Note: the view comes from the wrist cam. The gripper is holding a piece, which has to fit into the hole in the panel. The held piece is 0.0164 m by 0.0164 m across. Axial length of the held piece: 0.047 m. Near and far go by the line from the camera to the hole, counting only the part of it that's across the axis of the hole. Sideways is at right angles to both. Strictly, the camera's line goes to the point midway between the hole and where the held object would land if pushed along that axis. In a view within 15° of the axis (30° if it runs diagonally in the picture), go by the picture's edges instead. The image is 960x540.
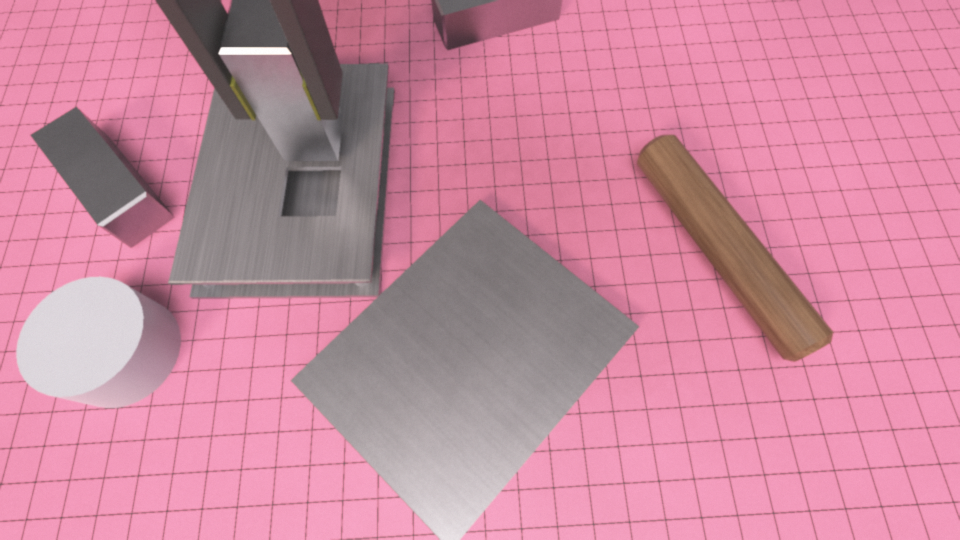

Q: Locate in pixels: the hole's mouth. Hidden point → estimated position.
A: (310, 191)
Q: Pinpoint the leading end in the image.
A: (315, 139)
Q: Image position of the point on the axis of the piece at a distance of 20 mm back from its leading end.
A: (294, 98)
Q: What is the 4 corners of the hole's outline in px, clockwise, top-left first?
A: (286, 167), (341, 166), (335, 216), (278, 216)
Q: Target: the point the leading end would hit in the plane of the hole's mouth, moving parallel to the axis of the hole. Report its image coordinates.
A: (318, 145)
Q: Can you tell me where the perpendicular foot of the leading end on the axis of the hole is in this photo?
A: (307, 185)
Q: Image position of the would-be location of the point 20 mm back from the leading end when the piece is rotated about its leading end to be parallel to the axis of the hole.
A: (293, 96)
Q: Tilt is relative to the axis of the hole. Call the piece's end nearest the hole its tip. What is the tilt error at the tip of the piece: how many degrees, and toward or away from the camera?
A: 2° away from the camera
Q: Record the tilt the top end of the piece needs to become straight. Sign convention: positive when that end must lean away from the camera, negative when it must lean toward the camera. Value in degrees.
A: 2°
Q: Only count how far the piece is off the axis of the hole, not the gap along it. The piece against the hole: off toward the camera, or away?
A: away
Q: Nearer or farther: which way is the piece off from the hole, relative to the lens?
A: Farther
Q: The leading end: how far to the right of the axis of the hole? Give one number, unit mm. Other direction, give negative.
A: 9
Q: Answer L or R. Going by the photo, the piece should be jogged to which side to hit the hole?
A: L
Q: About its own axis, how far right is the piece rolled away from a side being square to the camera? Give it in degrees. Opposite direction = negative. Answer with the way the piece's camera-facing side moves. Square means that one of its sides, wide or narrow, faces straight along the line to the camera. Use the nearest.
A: -27
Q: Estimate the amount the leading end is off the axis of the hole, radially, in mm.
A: 17
